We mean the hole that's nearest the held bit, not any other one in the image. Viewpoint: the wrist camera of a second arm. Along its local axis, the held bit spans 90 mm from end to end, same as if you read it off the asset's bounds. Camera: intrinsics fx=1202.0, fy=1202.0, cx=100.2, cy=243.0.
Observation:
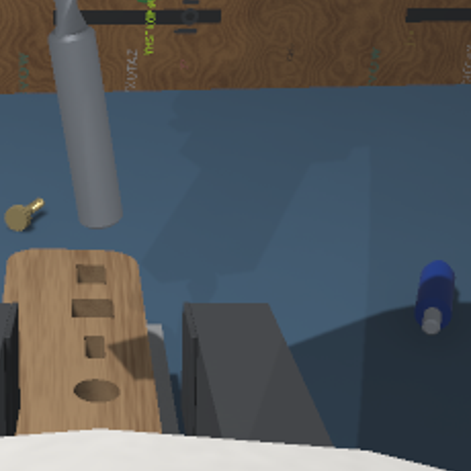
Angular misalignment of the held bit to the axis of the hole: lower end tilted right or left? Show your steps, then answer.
Lower end at (101, 221)
30 mm back along its center line: (79, 82)
If it were straight, that would be at (107, 78)
The difference has a component of 28.5 px left
At about 5.17 px/mm, that's 28.5 / 5.17 = 5.5 mm
Its back end leans asin(5.5 / 30) = 11° that way, so its lower end points right
So: Right

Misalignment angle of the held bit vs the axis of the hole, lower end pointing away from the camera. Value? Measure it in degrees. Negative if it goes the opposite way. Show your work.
If it were straight, the held bit would be seen about 68° from end-on
It's seen about 64° from end-on
Its back end leans 68 - 64 = 4° closer to the camera, so its lower end points farther from the camera
So: 4

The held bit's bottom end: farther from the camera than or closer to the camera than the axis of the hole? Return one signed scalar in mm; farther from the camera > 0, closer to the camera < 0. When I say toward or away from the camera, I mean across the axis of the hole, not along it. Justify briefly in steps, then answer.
Lower end at (101, 221), hole at (96, 390)
Gap along the axis ≈ 38.0 mm
Pushed straight in, it lands at (94, 384)
Its miss has a component of 6.5 px farther from the camera
Scale that way ≈ 2.32 px/mm
Offset = 6.5 / 2.32 = 2.8 mm
So: 2.8

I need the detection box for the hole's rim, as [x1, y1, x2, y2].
[73, 379, 120, 402]

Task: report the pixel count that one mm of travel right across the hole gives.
4.7

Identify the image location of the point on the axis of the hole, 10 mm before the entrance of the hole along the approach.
(98, 349)

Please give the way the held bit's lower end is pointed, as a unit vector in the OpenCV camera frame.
[0.15, 0.88, 0.45]
